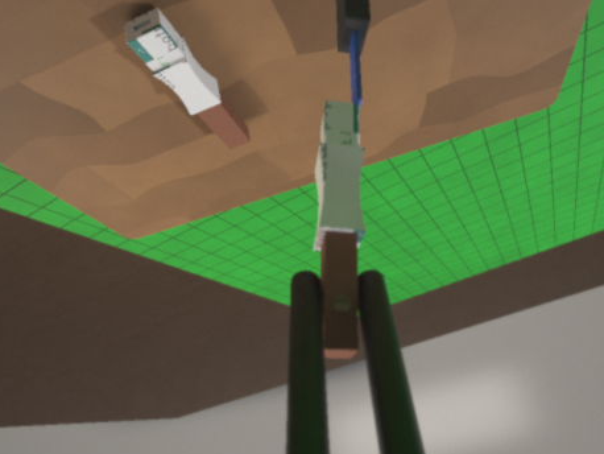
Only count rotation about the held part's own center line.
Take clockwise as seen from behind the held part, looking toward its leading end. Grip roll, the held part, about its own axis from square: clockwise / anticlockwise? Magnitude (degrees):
Clockwise, 5°
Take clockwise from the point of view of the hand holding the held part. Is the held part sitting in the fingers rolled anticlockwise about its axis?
No
